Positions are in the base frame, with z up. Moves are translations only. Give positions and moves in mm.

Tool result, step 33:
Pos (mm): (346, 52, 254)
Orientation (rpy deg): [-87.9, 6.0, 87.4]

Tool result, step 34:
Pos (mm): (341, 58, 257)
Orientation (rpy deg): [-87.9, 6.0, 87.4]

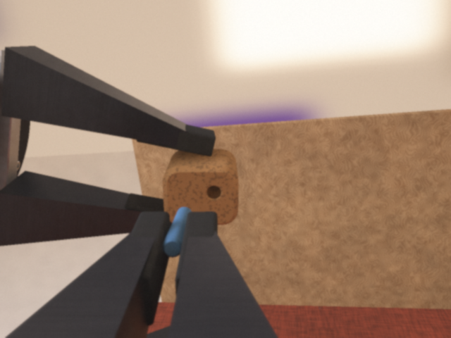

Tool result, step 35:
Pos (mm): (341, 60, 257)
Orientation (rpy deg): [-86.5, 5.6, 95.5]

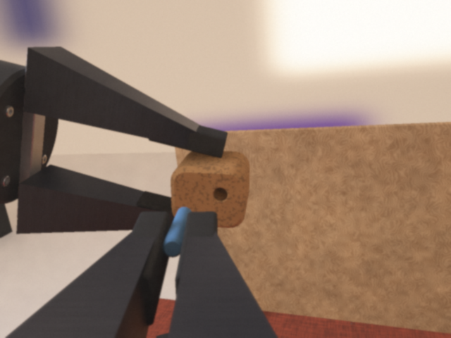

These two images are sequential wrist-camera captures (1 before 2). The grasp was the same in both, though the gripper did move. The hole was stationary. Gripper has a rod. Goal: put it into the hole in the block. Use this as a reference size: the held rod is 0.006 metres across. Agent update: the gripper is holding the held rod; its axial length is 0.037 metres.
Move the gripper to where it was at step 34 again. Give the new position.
(341, 58, 257)

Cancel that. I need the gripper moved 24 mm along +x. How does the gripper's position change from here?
(24, 0, 0)
